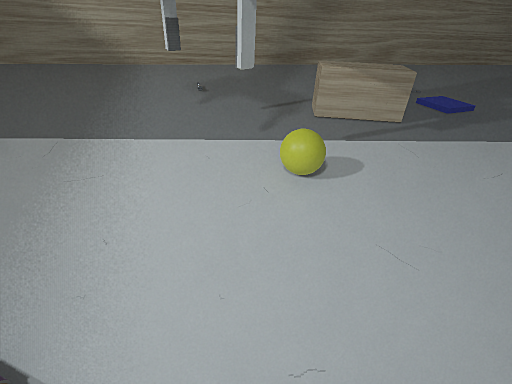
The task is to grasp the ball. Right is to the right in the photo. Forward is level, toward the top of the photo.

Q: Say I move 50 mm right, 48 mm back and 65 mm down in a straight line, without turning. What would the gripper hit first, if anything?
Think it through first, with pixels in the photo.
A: Path of the gripper's tip: [204, 58] to [258, 151]
Height above the table: 71 mm to 6 mm
After 59 mm, a finger hits the ball at [290, 133].
Answer: The ball
